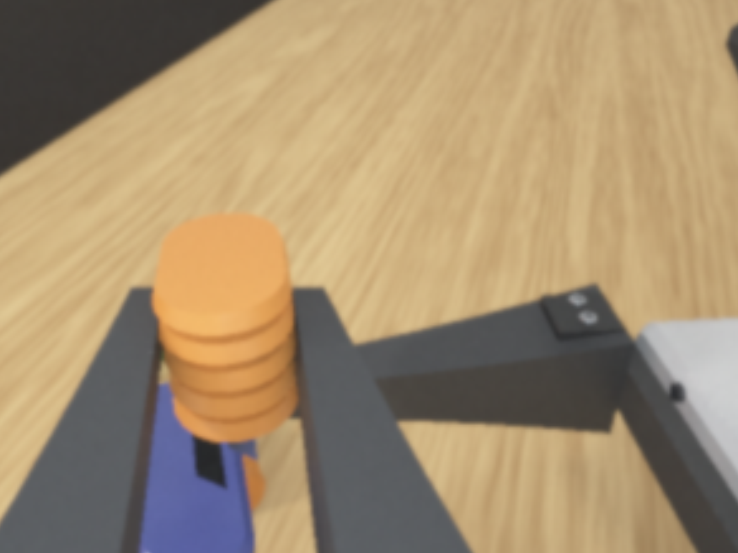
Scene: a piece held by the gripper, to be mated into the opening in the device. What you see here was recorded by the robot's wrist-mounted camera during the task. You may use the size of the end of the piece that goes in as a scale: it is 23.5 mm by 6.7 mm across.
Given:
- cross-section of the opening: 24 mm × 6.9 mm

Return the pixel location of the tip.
[242, 427]
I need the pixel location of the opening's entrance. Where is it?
[208, 450]
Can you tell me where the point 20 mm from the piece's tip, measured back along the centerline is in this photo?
[234, 363]
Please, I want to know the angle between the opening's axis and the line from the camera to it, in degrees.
42.2 degrees
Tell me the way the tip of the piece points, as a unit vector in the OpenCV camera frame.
[0.09, 0.83, 0.54]
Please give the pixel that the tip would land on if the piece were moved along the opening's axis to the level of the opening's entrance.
[242, 446]
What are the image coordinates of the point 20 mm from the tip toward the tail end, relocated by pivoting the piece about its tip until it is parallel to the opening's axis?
[243, 362]
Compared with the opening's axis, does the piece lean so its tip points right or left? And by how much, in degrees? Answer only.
right, 6.0 degrees
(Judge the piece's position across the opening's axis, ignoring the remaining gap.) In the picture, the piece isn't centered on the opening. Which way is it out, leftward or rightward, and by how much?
Rightward, 8.3 mm
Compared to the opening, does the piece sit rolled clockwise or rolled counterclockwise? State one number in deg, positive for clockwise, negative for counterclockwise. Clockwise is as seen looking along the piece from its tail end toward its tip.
6.2
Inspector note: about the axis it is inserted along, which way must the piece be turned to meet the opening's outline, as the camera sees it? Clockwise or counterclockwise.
counterclockwise
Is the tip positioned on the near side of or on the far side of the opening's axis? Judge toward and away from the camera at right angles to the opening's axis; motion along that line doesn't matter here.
far side
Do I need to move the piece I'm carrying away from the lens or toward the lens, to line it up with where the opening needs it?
I need to move it toward the lens.
